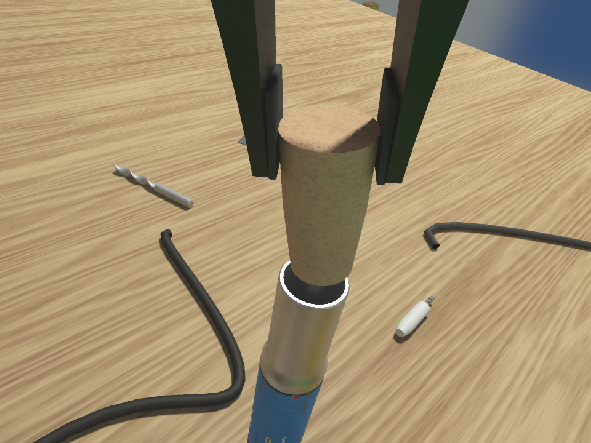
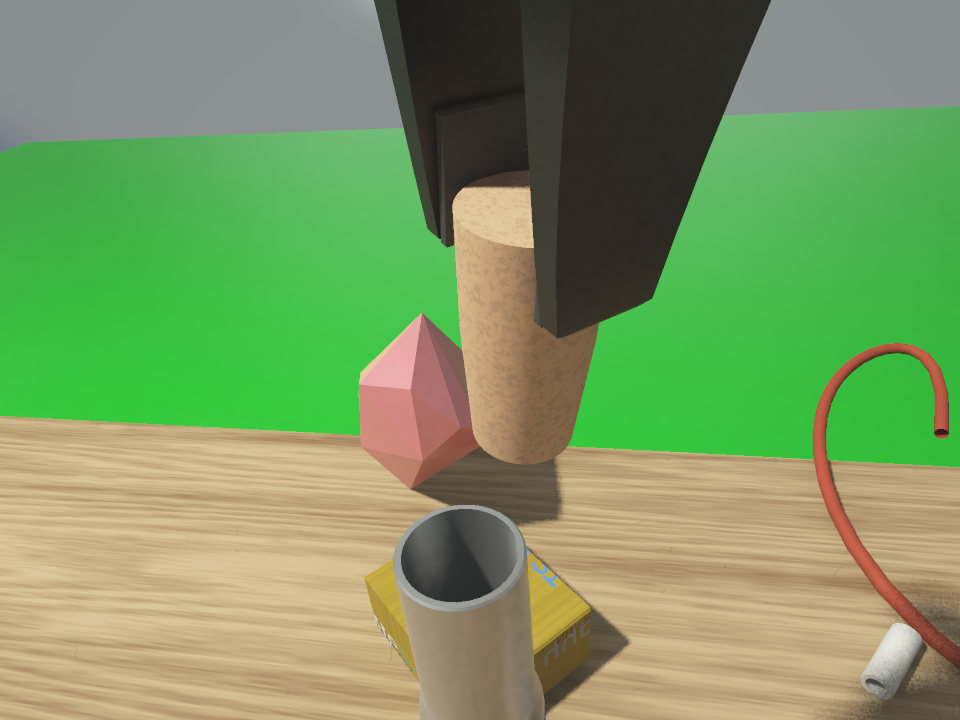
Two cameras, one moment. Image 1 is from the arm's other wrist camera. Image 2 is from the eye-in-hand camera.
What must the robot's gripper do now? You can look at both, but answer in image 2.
Tilt the held part's top 4° to the left and 7° further from the camera, pivoting on its tip. Move the held part 12.4 mm to the left and 5.5 mm nearer to the camera. Then push it straight in.
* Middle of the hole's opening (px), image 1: [314, 279]
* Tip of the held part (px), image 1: [321, 262]
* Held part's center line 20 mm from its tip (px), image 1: [324, 200]
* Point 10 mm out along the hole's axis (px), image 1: [320, 257]
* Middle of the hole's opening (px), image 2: [459, 552]
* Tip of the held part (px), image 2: [522, 426]
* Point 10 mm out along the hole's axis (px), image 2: [453, 510]
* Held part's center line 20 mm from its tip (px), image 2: [528, 325]
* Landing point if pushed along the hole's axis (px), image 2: [528, 520]
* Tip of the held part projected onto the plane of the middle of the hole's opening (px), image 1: [308, 313]
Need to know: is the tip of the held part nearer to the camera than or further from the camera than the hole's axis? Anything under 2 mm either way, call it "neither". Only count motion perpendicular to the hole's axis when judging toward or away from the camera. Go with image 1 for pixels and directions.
Nearer
